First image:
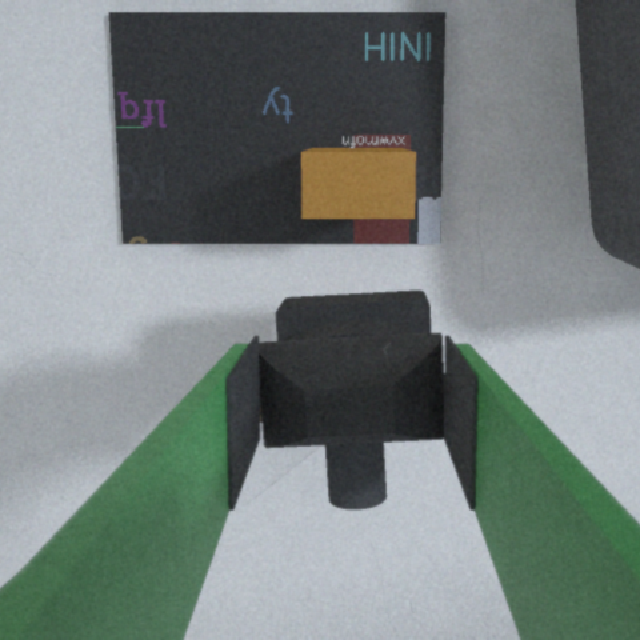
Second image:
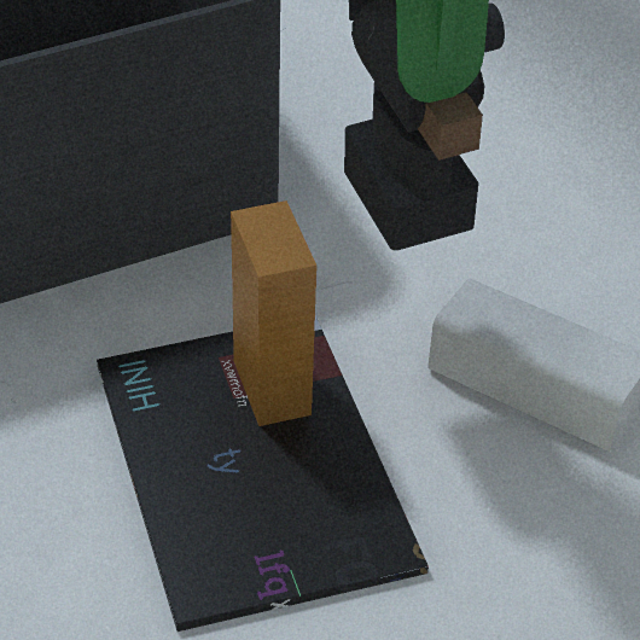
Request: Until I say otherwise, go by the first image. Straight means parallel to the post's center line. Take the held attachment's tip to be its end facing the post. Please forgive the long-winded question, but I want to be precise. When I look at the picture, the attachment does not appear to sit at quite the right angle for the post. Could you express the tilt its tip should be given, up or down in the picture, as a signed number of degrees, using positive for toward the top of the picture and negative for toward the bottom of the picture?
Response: +2°
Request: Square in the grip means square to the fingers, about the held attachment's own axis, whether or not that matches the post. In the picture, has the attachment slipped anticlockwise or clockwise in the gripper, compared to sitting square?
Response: anticlockwise
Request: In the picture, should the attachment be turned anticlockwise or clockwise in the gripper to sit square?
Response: clockwise
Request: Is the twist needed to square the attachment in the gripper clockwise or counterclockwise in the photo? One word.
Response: clockwise
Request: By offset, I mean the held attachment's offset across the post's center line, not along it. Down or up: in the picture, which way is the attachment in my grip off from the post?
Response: down
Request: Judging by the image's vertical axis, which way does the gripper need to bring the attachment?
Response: Up
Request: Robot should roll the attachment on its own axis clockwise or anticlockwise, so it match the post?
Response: clockwise
